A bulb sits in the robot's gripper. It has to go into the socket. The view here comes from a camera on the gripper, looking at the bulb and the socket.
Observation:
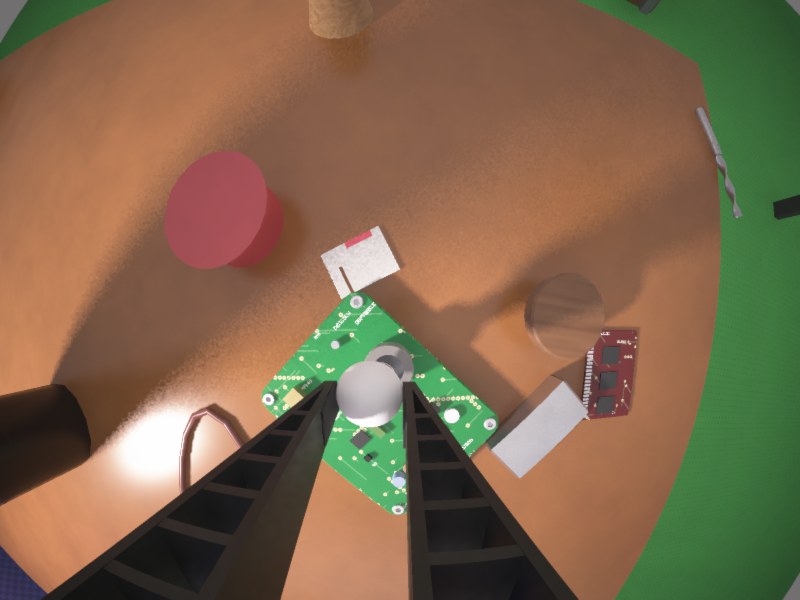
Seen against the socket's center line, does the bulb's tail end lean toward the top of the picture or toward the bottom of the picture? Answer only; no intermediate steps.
down

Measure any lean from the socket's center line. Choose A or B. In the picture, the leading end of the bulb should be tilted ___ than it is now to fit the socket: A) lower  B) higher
A

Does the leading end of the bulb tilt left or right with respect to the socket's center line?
right

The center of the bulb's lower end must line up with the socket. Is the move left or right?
right

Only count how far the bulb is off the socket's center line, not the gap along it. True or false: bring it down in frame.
False

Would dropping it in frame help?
No
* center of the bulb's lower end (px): (381, 376)
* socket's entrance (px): (388, 370)
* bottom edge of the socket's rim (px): (388, 385)
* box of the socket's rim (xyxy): [372, 354, 403, 385]
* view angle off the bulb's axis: 16 degrees
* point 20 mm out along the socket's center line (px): (386, 380)

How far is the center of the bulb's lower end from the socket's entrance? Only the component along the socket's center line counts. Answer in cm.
Can't tell exactly when looking along the axis: about 0.50 to 2.10 cm. A side view would settle it.
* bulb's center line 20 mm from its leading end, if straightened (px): (378, 387)
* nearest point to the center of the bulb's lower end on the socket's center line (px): (387, 373)
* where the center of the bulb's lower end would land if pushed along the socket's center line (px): (382, 372)
